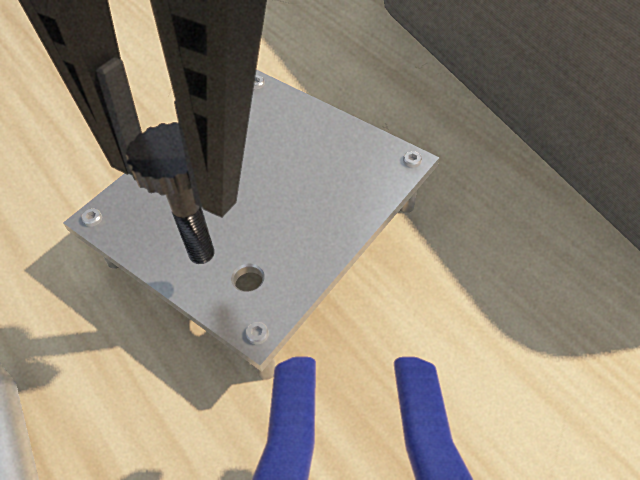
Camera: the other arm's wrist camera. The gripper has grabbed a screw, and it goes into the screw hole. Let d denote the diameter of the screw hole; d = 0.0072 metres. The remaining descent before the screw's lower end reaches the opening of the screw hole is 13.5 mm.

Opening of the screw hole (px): x=247, y=277
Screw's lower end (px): x=201, y=253
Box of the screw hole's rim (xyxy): [233, 265, 262, 290]
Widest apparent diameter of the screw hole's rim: 30 px
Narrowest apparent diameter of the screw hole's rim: 24 px
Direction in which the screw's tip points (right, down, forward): [0.03, 0.59, 0.81]
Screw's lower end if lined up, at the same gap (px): x=240, y=245
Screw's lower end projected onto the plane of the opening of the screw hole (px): x=212, y=285
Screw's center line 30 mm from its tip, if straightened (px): x=170, y=160
